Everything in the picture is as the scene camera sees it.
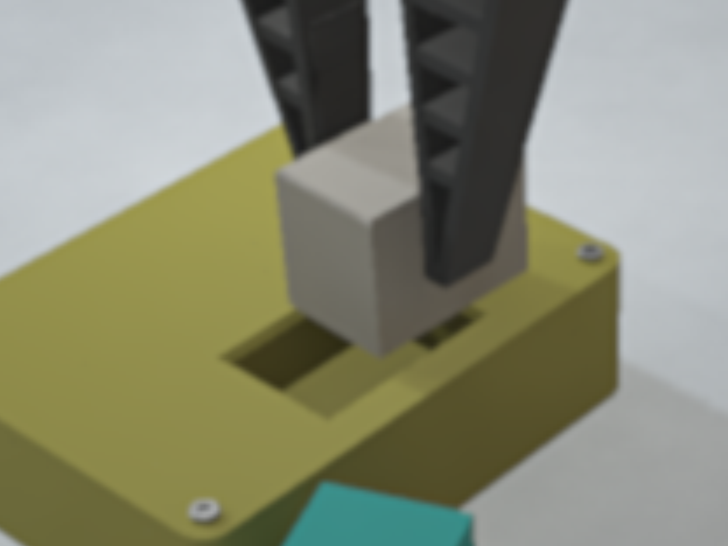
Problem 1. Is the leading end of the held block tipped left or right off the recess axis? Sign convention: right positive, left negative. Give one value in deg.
0

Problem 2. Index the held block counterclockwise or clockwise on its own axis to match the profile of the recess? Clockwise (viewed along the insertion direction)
Counterclockwise

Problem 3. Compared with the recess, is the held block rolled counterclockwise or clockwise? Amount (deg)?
3° clockwise

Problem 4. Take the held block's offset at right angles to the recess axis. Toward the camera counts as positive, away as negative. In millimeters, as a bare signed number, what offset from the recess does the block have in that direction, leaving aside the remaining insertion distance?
-9.3

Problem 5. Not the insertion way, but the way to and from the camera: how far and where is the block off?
9.3 mm too far from the camera
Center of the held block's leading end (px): [410, 289]
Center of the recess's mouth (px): [354, 335]
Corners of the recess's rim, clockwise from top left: [229, 357], [379, 263], [476, 314], [327, 413]
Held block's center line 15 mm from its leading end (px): [405, 218]
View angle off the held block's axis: 55°
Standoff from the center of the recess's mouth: 2.5 mm
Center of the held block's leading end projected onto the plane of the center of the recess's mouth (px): [410, 301]
